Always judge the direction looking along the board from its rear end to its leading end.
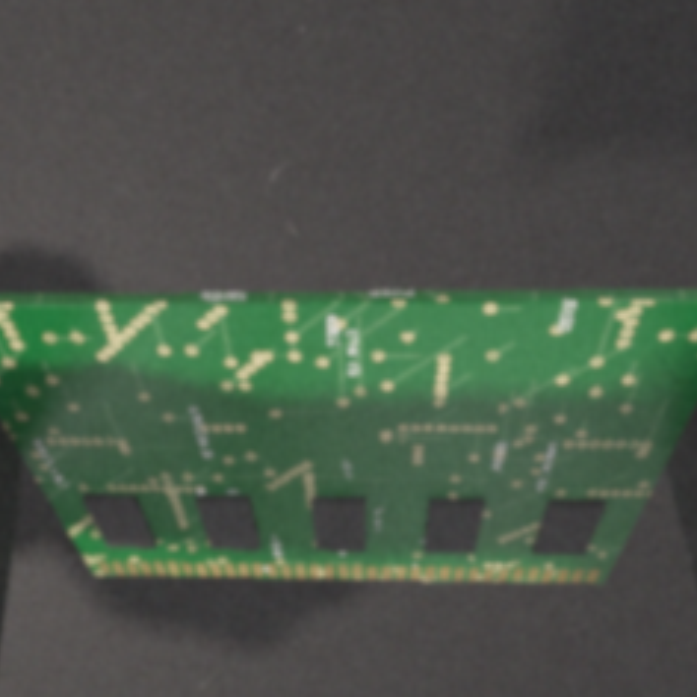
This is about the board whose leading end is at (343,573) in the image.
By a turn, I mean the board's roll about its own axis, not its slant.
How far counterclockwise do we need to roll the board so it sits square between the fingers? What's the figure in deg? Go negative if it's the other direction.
5
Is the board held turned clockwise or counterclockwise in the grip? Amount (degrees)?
Clockwise, 5 degrees
